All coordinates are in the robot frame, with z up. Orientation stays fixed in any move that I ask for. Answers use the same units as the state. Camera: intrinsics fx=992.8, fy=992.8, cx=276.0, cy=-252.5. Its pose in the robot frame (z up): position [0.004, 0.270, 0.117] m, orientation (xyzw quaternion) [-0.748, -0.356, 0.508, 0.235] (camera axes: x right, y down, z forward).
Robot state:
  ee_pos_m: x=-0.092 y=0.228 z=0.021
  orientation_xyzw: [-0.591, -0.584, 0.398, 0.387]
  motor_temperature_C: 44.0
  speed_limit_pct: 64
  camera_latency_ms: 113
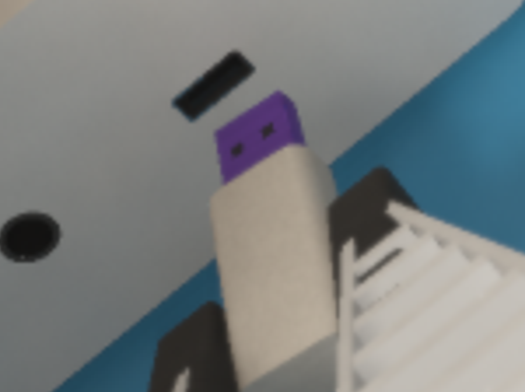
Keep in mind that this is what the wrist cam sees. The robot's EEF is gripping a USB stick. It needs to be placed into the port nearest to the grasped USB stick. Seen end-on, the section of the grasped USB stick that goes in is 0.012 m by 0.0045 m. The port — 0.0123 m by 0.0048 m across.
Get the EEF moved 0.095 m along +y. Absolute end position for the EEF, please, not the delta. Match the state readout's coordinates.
x=-0.092 y=0.323 z=0.021
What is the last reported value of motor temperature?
44.0 C
